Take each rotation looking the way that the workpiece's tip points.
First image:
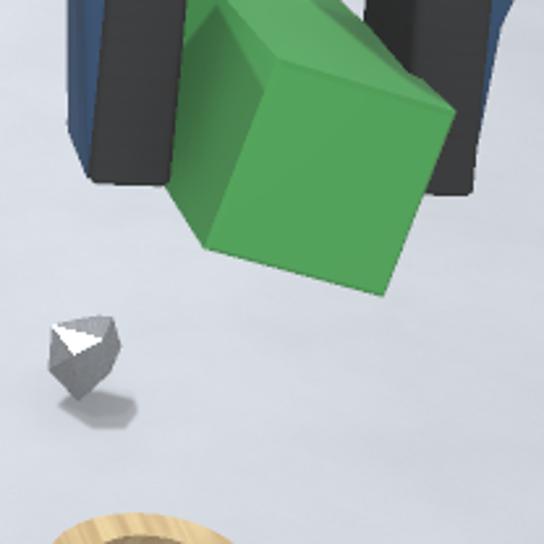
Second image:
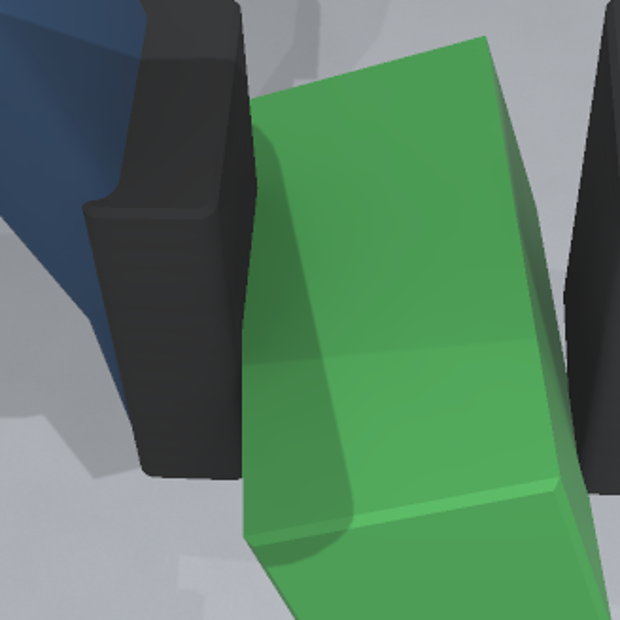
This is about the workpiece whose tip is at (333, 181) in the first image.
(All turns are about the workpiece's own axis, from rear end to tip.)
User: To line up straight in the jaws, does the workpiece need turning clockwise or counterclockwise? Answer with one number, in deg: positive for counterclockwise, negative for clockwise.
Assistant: -15
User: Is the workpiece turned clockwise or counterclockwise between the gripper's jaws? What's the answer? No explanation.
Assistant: Counterclockwise
